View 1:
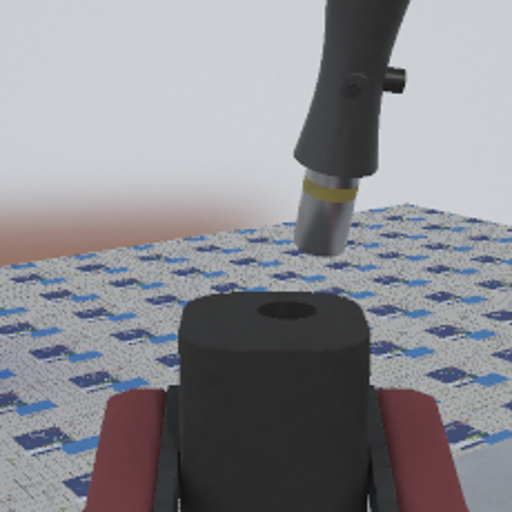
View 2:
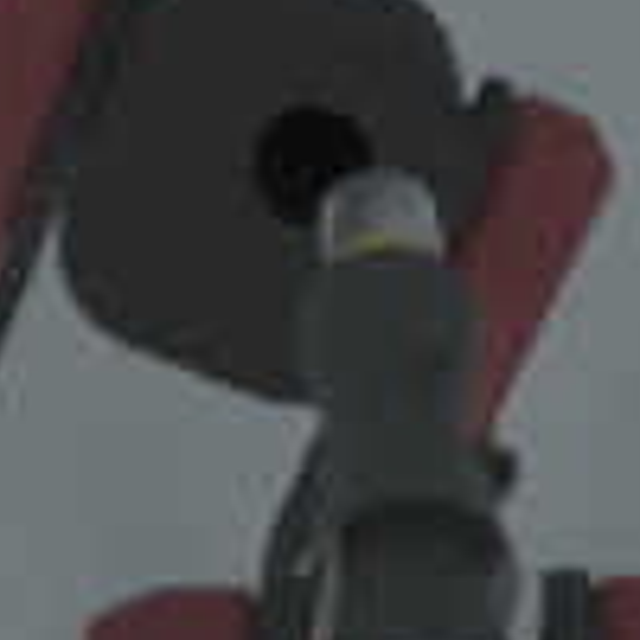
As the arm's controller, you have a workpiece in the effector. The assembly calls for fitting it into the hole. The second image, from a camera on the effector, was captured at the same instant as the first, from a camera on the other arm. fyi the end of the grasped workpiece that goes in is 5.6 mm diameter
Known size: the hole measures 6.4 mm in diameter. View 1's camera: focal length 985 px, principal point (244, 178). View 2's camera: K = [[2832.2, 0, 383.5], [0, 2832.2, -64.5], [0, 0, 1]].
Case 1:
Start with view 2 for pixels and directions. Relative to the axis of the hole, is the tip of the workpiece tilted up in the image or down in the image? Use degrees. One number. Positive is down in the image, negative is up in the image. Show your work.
Tip at (377, 216)
30 mm back along its center line: (415, 613)
If it were straight, that would be at (388, 413)
The difference has a component of 211.4 px down in the image
At about 24.94 px/mm, that's 211.4 / 24.94 = 8.5 mm
Its tail end leans asin(8.5 / 30) = 16° that way, so its tip points up in the image
Answer: -16
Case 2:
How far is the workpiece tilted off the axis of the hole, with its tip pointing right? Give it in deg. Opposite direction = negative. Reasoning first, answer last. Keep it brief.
Tip at (377, 216)
30 mm back along its center line: (415, 613)
If it were straight, that would be at (388, 413)
The difference has a component of 27.5 px right
At about 26.03 px/mm, that's 27.5 / 26.03 = 1.1 mm
Its tail end leans asin(1.1 / 30) = 2° that way, so its tip points left
Answer: -2
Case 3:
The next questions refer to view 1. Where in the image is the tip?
(319, 244)
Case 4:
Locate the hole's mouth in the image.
(287, 310)
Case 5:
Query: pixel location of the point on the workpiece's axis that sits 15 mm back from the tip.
(345, 110)
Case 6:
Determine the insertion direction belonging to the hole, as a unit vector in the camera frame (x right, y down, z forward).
[0.00, 0.99, 0.16]
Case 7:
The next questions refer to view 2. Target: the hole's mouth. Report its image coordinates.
(312, 167)
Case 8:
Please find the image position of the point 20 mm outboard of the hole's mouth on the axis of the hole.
(308, 272)
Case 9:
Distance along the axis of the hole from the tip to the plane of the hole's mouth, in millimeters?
7.0 mm
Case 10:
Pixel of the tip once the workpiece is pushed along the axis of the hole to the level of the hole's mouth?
(375, 183)
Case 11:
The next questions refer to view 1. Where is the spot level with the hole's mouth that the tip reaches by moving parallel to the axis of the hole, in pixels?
(318, 308)
